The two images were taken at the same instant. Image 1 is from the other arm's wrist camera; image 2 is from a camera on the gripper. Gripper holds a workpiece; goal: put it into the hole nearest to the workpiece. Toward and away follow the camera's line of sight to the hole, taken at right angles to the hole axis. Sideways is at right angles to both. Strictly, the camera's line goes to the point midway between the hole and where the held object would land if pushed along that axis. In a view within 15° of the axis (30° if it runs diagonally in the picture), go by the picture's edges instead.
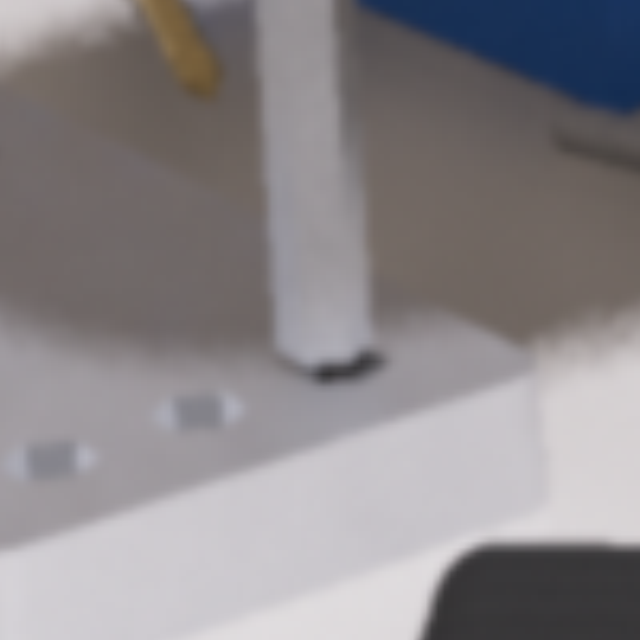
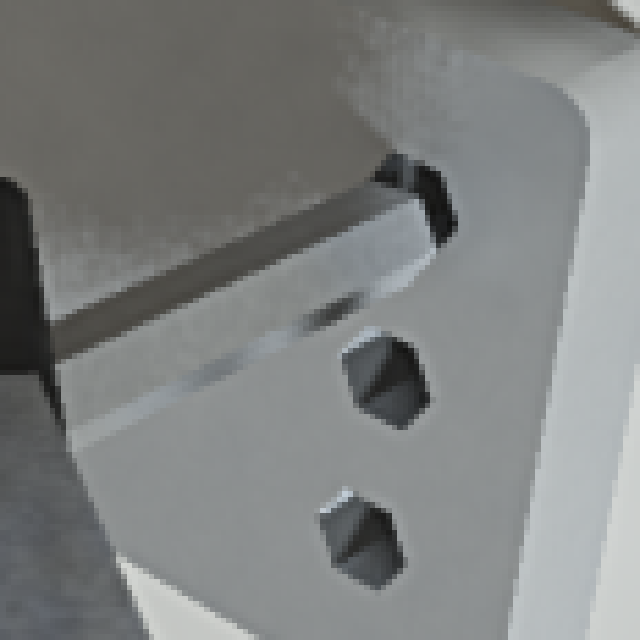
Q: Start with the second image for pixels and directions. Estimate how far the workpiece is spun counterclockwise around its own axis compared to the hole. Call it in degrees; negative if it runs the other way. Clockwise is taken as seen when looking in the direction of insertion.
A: +2

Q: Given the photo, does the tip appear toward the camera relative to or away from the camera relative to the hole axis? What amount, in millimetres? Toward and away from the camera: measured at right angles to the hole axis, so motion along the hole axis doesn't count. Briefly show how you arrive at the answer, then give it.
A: The second image: tip at [393, 230], hole at [410, 206]
The first image: tip at [324, 352], hole at [341, 364]
Let g be the gap along the axis, d the offset away from the second image's camera, and s the offset downward in the second image
s ≈ 0.8 mm
In the second image it looks 1.4 mm out along the axis: 0.64 g + 0.77 d = 1.4
In the first image it looks 0.9 mm out along the axis: 0.92 g + 0.11 d - 0.38 s = 0.9
Solving: g = 1.2 mm, d = 0.8 mm
=> away, 0.8 mm

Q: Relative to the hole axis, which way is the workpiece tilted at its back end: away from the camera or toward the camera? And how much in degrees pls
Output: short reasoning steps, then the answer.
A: If it were straight, the workpiece would be seen about 40° from end-on
It's seen about 38° from end-on
Its back end leans 40 - 38 = 2° toward the camera, so its tip points away from the camera
=> toward, 2 deg
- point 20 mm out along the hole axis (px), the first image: [310, 56]
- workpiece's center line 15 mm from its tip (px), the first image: [311, 120]
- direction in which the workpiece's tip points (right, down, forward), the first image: [0.00, 0.87, 0.49]
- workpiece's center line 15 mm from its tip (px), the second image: [219, 312]
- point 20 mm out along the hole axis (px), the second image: [165, 326]
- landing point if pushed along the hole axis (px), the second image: [406, 224]
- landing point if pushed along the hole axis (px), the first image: [325, 369]
